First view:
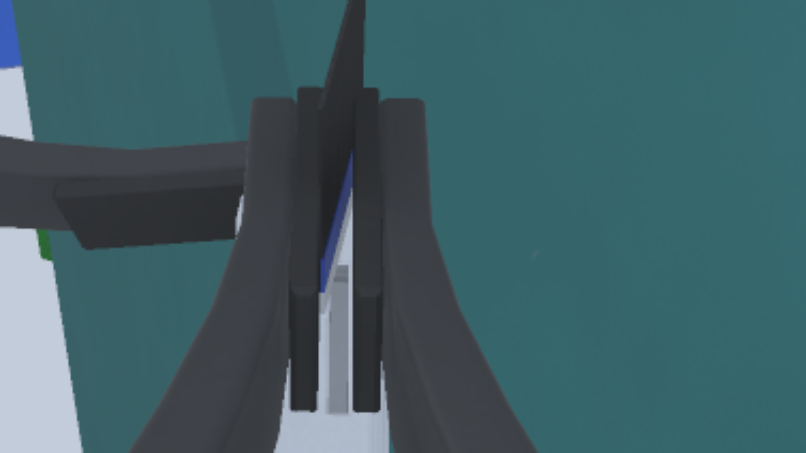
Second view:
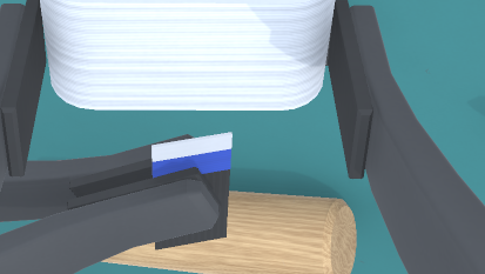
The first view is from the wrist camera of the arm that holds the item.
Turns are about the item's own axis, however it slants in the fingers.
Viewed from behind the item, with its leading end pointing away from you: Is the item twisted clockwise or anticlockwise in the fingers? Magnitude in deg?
12 degrees clockwise
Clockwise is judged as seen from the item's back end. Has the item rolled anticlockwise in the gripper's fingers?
no
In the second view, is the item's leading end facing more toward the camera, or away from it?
toward
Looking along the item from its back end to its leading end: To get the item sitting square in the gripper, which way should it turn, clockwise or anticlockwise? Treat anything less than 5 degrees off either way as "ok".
anticlockwise
